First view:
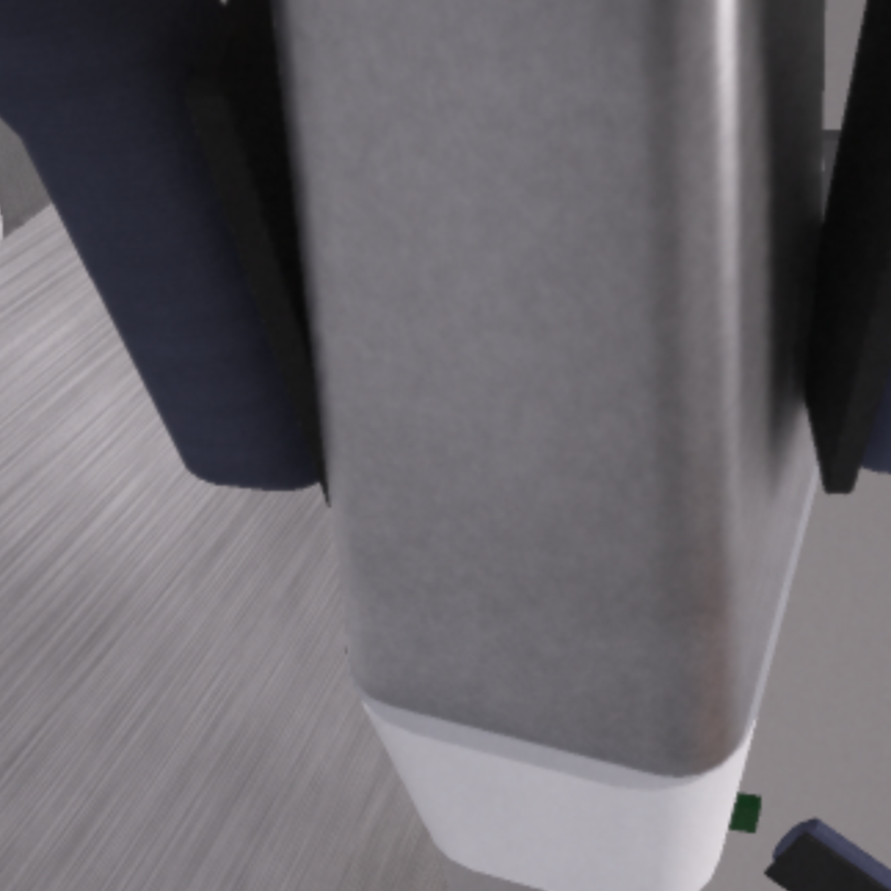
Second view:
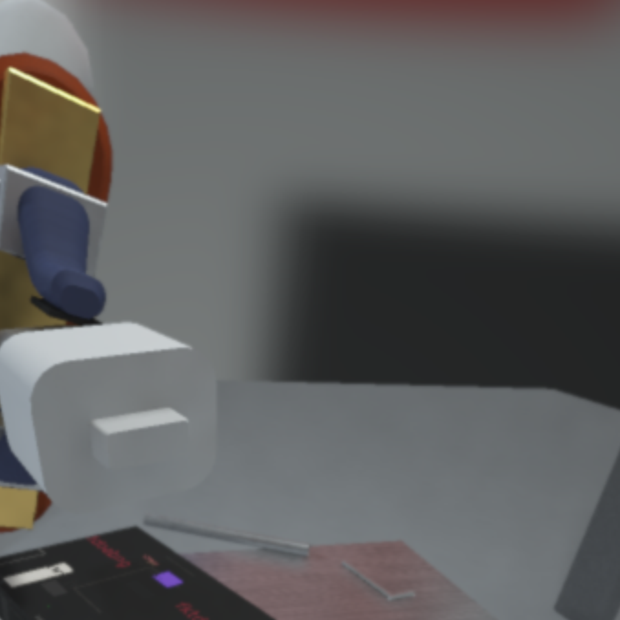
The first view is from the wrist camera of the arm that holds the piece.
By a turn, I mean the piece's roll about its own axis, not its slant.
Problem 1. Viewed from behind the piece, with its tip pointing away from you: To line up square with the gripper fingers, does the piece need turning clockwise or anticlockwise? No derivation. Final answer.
Anticlockwise
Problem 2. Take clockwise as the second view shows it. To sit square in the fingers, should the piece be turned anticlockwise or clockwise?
Clockwise
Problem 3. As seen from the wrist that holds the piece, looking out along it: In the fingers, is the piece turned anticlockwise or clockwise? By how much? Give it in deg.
Clockwise, 18°
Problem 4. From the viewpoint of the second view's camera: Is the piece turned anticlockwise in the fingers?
Yes
